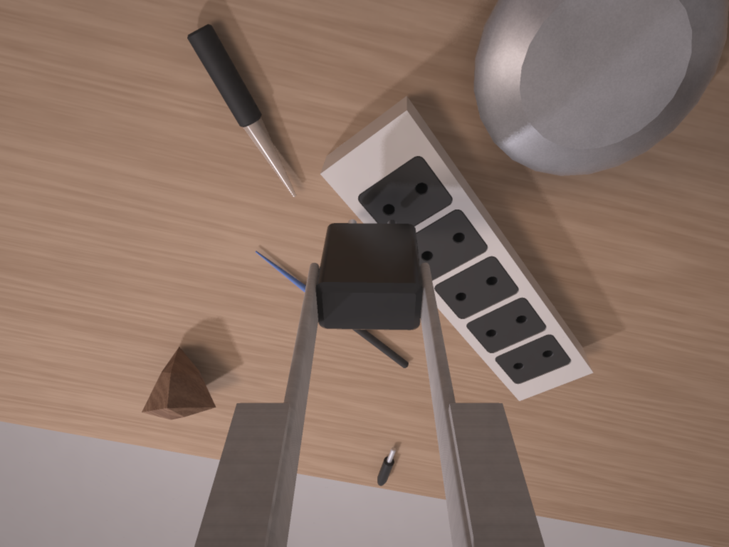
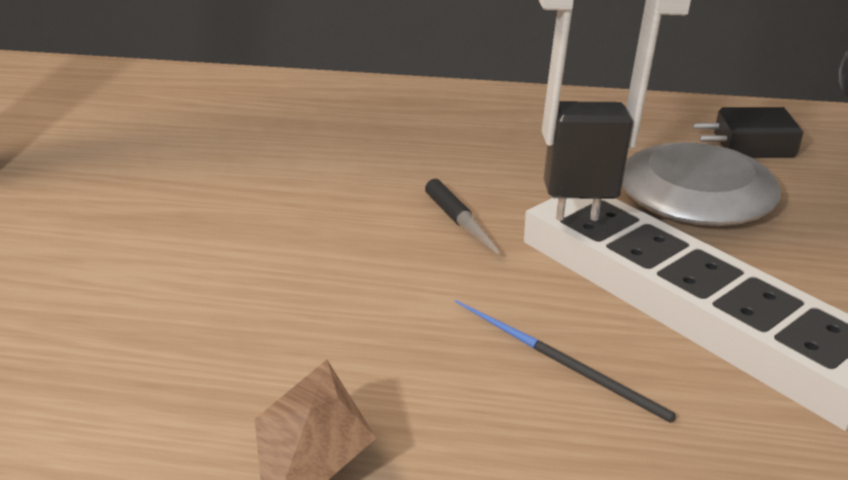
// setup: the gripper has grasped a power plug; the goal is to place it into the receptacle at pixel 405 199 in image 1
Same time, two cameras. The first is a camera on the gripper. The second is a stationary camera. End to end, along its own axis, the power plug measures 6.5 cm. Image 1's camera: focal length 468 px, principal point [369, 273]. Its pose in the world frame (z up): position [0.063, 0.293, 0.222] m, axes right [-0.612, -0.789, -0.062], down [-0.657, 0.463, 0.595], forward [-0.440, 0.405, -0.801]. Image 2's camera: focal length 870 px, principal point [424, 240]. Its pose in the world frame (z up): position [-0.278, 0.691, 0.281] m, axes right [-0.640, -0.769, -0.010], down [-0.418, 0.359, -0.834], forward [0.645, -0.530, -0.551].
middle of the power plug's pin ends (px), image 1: [372, 222]
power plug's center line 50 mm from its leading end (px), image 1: [369, 286]
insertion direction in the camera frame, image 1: [0.06, -0.59, 0.80]
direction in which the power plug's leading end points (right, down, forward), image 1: [0.02, -0.58, 0.81]
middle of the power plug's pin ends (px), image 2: [576, 219]
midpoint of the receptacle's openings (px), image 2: [599, 220]
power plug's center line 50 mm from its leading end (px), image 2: [588, 136]
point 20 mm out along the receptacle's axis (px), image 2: [603, 189]
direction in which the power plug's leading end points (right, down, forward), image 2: [-0.03, 0.84, 0.54]
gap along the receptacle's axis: 7 mm
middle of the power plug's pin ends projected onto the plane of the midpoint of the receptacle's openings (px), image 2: [575, 229]
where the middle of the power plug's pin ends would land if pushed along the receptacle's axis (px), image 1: [373, 215]
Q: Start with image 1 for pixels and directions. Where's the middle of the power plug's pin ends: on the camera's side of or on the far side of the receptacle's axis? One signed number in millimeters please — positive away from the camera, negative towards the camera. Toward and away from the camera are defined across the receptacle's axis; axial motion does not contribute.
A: +10
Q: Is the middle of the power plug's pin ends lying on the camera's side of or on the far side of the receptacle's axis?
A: far side
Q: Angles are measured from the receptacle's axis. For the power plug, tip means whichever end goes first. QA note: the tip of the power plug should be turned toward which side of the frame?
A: Right
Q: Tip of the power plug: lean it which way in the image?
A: Right
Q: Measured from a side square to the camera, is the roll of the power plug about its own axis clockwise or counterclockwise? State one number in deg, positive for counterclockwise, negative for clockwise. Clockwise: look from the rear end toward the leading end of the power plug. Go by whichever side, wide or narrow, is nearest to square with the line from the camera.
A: +2
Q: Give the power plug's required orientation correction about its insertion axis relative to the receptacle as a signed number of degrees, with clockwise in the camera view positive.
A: -38°
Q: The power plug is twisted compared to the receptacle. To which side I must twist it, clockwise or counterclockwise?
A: Counterclockwise
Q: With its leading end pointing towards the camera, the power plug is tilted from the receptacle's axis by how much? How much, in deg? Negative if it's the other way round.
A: -1
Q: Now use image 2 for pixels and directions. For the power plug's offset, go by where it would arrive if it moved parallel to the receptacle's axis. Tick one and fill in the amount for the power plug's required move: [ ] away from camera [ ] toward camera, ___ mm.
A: Away from camera, 13 mm
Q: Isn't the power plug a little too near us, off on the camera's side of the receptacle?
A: Yes
